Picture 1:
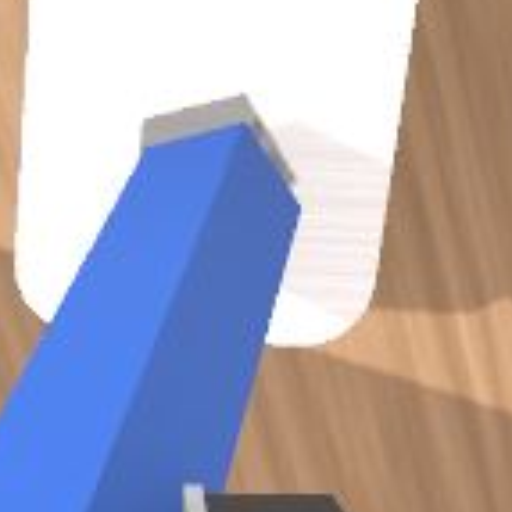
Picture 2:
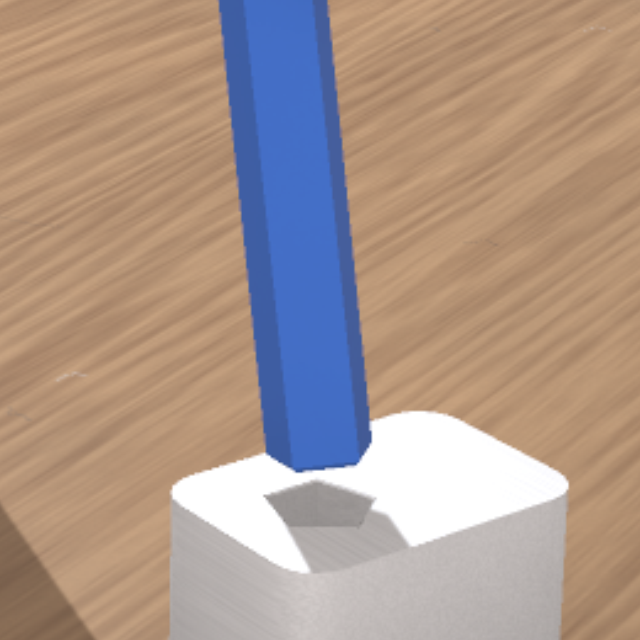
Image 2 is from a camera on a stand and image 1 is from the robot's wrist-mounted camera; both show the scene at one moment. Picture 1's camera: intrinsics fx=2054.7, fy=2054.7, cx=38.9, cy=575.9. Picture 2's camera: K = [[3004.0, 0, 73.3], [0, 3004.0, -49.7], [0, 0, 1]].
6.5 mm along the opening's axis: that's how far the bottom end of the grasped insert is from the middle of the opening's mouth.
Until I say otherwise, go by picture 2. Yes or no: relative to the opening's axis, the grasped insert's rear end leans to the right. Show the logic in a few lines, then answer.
Tip at [321, 458]
50 mm back along its center line: [281, 72]
If it were straight, that would be at [332, 84]
The difference has a component of 51.8 px to the left
At about 8.08 px/mm, that's 51.8 / 8.08 = 6.4 mm
Its rear end leans asin(6.4 / 50) = 7° that way, so its tip points to the right
Final answer: no
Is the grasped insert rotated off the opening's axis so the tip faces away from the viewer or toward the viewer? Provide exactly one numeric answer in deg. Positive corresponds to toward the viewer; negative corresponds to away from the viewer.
+8
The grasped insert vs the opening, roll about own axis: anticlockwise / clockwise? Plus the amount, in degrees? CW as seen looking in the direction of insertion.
anticlockwise, 4 deg
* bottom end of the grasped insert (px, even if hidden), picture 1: [215, 199]
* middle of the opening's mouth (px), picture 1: [209, 175]
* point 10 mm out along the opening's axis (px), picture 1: [218, 211]
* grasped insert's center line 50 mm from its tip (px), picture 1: [118, 438]
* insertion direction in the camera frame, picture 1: [0.00, -0.47, 0.89]
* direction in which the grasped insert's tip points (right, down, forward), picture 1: [0.19, -0.45, 0.87]
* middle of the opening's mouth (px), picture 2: [320, 504]
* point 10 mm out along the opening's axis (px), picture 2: [323, 432]
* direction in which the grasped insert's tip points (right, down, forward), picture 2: [0.11, 0.99, 0.11]
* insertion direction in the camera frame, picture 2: [-0.01, 0.96, 0.27]
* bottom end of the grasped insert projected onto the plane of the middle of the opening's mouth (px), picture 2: [320, 504]
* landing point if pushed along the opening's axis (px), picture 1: [209, 176]
